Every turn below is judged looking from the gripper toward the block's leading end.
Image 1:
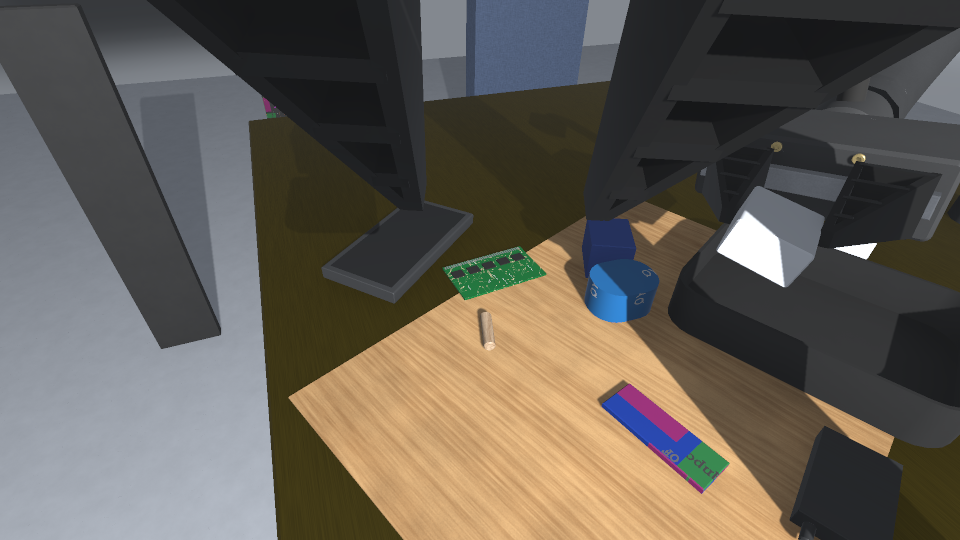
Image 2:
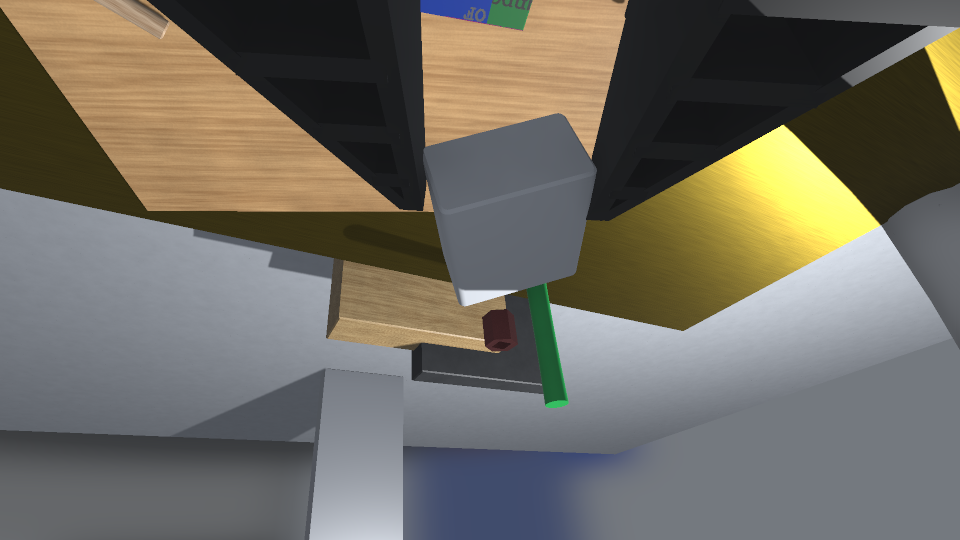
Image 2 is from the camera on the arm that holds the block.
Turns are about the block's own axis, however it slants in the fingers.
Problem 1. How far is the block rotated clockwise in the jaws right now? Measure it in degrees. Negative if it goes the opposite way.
-19
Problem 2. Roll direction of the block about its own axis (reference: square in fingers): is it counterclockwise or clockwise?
Counterclockwise
